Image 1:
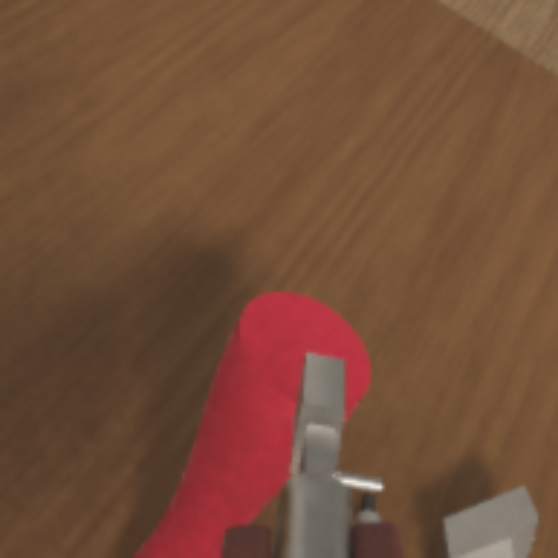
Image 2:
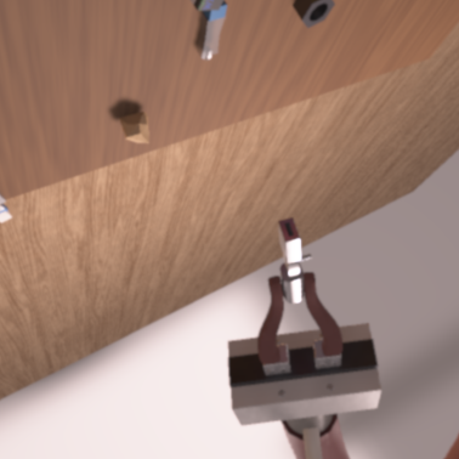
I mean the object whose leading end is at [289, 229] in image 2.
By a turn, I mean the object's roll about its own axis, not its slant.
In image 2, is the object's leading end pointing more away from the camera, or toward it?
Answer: Toward
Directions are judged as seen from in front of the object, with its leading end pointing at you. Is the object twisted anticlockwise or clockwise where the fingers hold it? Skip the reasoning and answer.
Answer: Anticlockwise
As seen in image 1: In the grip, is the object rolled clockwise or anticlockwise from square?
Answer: Clockwise
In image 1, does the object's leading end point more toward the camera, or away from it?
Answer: Away
